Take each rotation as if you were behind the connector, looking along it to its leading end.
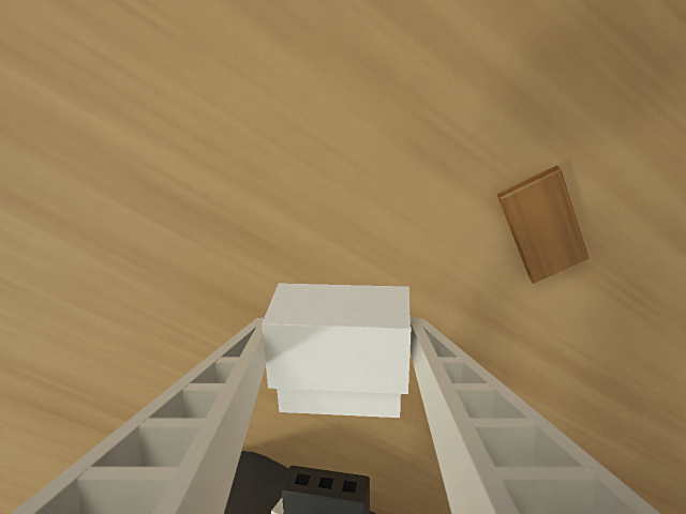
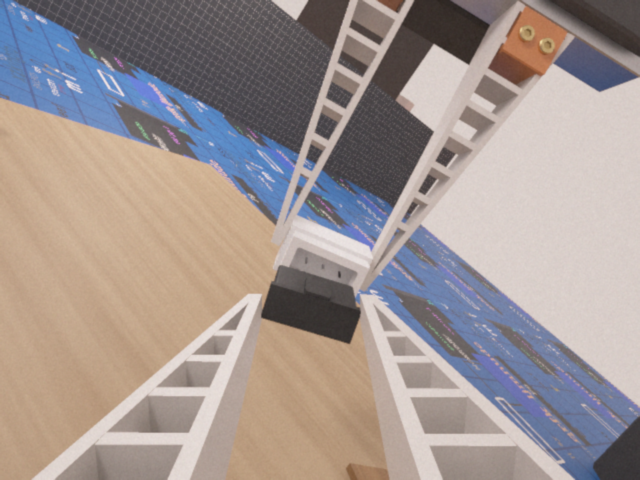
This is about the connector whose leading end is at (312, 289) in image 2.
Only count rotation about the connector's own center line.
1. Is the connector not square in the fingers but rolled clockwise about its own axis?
yes
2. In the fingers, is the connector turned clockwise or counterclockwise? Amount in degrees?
17.2° clockwise
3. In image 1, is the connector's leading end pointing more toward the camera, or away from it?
toward
